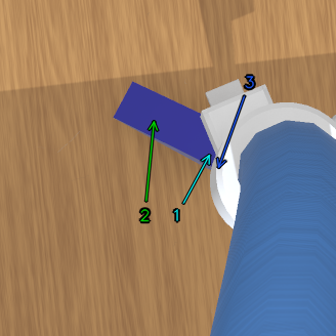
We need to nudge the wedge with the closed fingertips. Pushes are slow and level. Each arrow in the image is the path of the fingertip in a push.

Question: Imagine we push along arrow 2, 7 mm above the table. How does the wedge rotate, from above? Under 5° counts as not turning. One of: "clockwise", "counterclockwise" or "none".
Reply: clockwise
